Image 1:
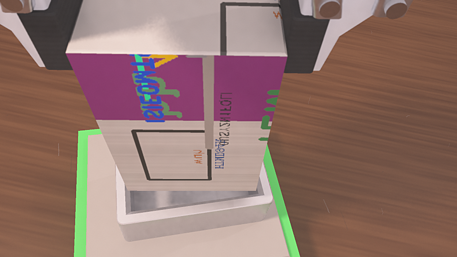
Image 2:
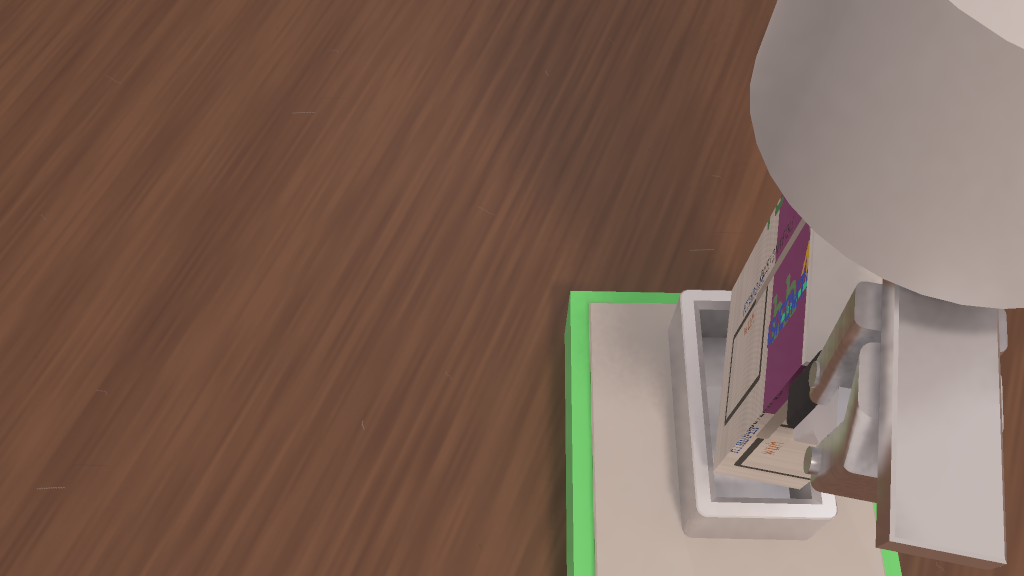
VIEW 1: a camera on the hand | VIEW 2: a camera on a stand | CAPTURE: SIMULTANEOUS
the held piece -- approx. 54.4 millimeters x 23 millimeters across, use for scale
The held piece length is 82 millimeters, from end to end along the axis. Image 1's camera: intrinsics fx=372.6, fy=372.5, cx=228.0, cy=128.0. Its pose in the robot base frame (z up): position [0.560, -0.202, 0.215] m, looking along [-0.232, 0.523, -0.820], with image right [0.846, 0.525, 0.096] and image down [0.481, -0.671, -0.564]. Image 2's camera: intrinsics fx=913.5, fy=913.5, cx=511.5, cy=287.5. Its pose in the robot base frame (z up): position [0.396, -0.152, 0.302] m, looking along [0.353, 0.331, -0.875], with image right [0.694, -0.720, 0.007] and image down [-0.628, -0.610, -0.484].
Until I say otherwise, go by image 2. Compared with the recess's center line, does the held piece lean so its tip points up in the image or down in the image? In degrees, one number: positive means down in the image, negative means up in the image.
-3
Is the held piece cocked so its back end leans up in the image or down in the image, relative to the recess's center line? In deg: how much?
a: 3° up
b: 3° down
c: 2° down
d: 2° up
b
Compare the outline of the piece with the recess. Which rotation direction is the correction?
Counterclockwise
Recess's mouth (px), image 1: (192, 174)
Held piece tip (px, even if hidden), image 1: (193, 167)
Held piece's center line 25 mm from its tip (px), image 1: (190, 137)
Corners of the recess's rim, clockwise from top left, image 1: (127, 157), (246, 144), (259, 191), (130, 209)
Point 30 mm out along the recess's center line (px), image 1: (194, 139)
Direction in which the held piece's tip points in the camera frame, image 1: [-0.04, 0.56, 0.83]
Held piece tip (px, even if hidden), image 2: (763, 385)
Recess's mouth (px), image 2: (754, 396)
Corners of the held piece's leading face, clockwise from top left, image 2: (733, 293), (808, 307), (796, 487), (714, 471)
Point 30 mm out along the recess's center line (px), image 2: (782, 352)
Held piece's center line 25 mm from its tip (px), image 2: (788, 352)
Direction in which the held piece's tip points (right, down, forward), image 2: [-0.01, 0.43, 0.90]
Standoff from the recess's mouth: 8.0 mm
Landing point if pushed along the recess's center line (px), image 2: (756, 396)
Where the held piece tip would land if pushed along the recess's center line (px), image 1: (193, 175)
